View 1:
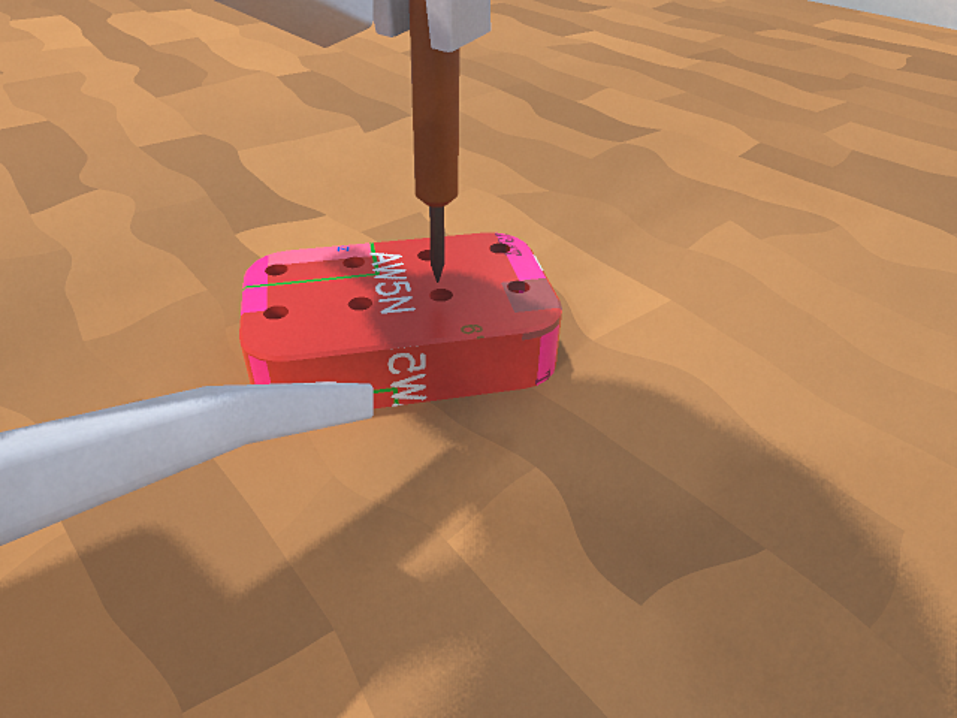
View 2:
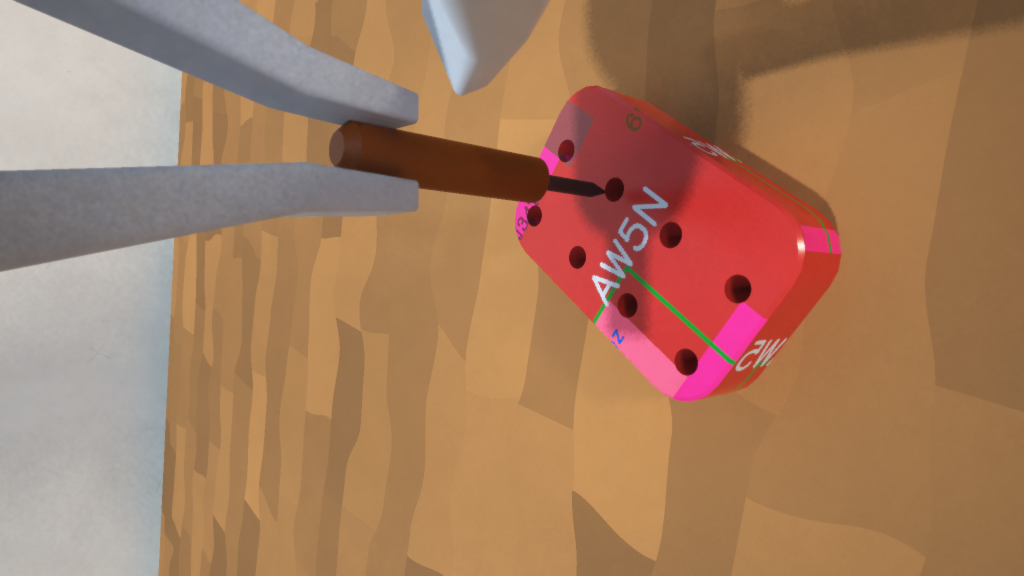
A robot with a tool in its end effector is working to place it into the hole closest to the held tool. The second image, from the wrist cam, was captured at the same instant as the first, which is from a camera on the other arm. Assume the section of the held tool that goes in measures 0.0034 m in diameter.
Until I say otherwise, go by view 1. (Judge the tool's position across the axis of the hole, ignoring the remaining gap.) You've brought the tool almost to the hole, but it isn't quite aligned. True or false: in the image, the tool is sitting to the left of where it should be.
True

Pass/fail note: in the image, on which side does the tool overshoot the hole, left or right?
Left

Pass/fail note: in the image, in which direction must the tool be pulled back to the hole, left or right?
Right

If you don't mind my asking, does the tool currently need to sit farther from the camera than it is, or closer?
closer

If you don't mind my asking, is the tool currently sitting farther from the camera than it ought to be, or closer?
farther
